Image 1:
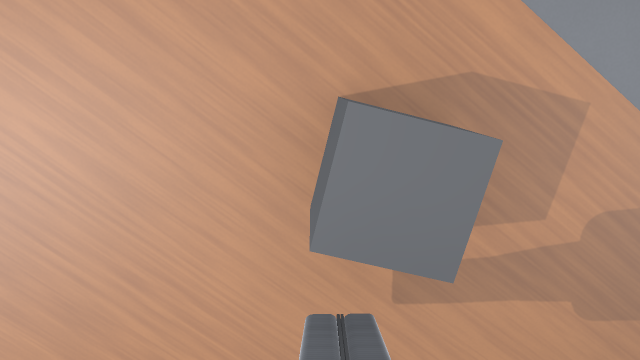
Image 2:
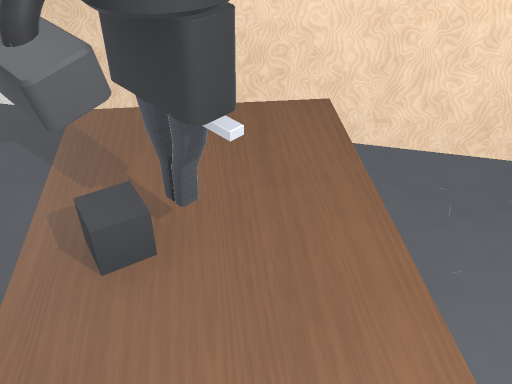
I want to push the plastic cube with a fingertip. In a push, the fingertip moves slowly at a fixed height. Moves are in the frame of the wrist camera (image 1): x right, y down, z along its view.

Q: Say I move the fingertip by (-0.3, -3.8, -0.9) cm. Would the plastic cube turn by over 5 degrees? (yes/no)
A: yes

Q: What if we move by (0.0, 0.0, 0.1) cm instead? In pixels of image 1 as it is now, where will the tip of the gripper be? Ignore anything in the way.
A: (339, 335)

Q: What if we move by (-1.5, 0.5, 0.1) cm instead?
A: (283, 355)

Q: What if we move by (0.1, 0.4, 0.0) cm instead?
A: (343, 353)

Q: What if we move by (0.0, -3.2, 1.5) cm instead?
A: (337, 214)
